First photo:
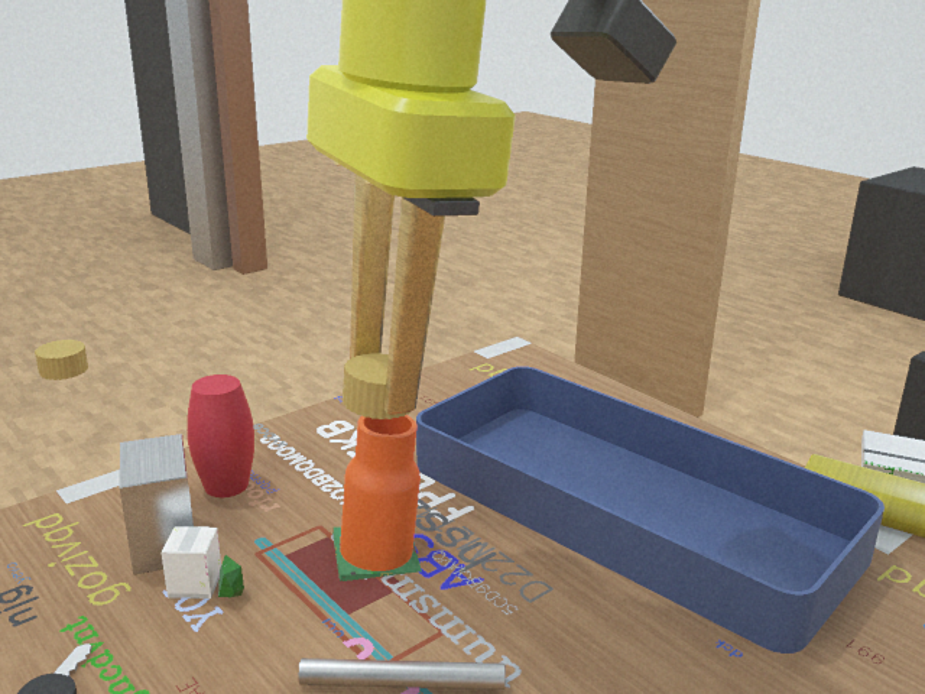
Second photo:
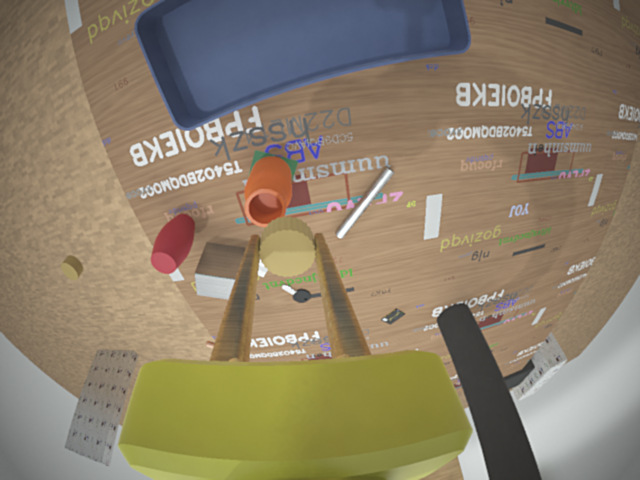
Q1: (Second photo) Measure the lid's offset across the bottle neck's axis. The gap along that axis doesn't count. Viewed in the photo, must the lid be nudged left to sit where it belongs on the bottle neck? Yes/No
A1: Yes

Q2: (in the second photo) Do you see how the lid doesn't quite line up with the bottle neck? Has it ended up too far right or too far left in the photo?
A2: It's ended up too far right.

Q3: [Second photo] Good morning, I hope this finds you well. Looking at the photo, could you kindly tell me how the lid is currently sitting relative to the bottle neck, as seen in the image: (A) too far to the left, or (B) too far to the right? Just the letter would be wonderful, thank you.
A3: B

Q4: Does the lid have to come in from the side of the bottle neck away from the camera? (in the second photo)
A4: Yes

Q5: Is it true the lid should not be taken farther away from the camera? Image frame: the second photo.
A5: Yes

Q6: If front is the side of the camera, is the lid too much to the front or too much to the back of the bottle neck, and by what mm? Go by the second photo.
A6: Too much to the back, 12 mm.
